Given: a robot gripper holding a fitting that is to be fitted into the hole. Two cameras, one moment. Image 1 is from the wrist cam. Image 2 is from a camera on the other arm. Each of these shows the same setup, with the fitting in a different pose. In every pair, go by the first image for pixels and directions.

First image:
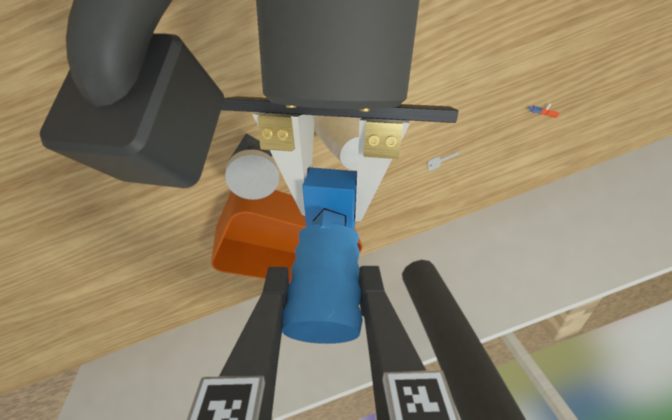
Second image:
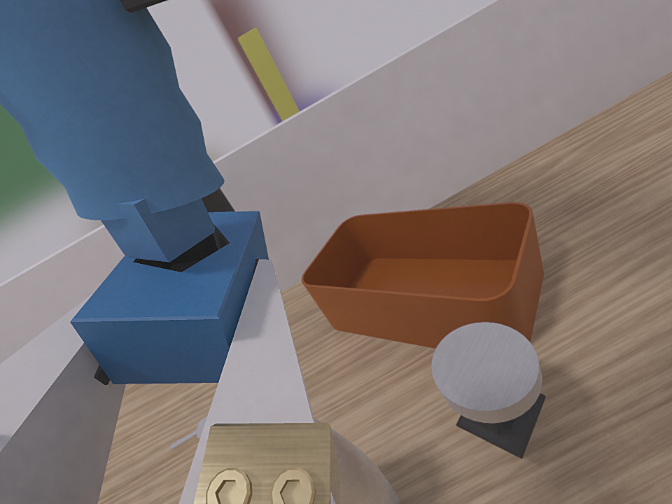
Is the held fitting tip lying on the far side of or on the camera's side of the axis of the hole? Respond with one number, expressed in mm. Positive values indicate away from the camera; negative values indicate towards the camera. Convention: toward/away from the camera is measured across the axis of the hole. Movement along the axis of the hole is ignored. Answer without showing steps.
-2.6
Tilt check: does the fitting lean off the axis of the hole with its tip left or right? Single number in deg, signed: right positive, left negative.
-7
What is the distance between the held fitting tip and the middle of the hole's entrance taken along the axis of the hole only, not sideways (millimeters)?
3.7 mm

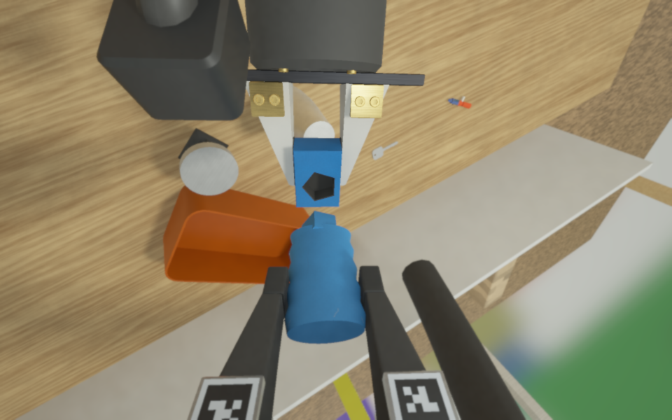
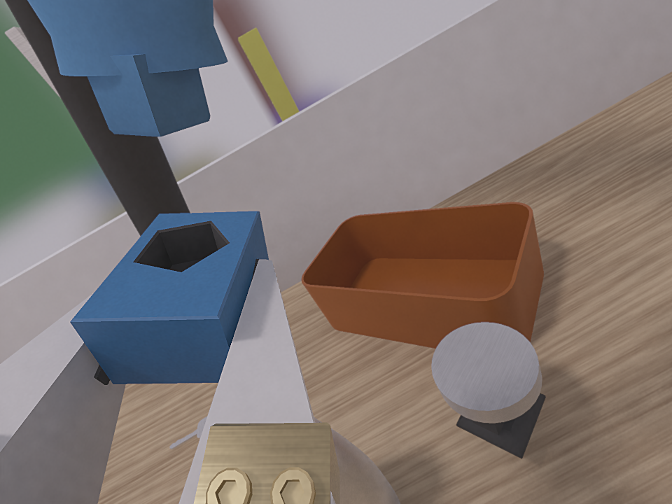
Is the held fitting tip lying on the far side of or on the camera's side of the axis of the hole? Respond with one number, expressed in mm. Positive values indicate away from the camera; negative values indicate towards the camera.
8.3
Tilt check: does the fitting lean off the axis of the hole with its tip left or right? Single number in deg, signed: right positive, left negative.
0
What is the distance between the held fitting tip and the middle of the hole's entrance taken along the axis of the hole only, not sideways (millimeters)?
25.8 mm

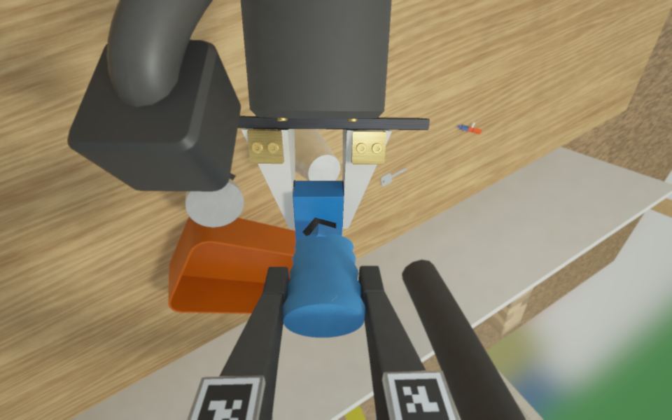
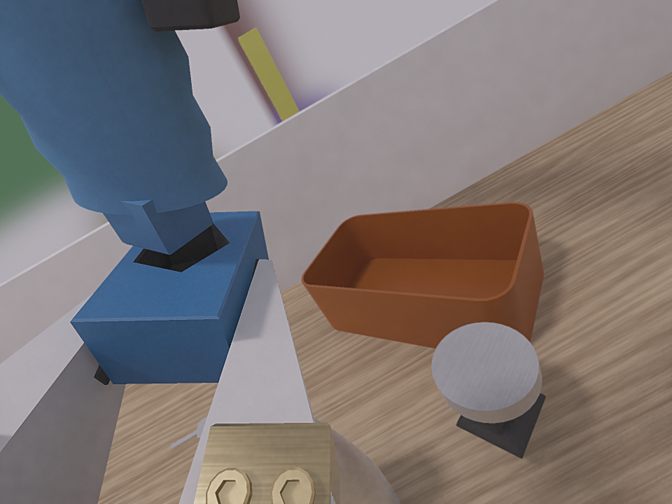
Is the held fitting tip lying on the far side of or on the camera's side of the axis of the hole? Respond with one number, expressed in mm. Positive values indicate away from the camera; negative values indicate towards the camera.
0.9
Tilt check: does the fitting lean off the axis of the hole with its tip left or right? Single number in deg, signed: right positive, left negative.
0
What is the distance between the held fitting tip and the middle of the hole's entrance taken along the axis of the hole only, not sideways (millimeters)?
4.7 mm

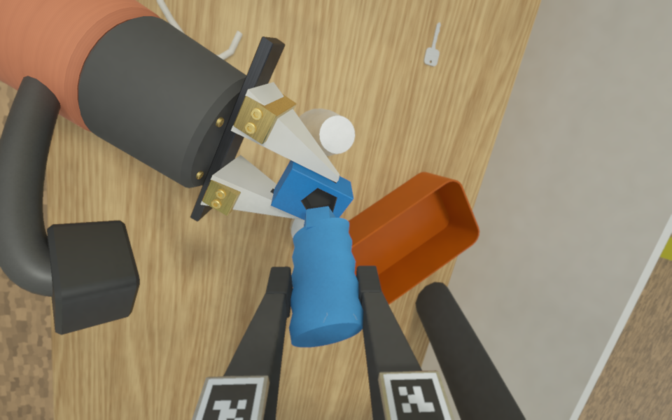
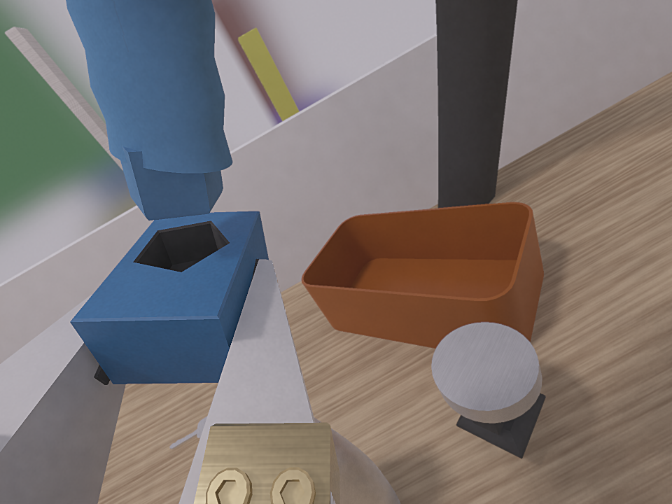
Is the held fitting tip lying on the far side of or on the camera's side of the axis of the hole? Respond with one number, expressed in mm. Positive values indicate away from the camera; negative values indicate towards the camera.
2.2
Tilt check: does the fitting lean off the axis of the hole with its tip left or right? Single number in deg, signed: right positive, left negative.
-2
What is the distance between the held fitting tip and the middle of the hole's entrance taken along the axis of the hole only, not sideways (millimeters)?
10.6 mm
